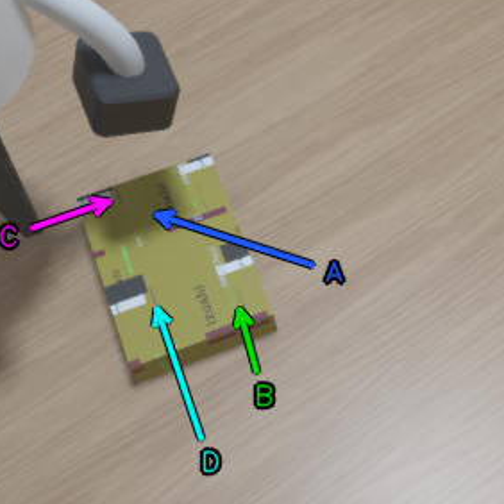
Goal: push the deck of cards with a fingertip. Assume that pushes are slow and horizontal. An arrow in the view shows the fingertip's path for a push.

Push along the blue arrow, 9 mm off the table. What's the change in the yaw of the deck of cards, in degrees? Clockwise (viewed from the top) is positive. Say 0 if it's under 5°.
-31
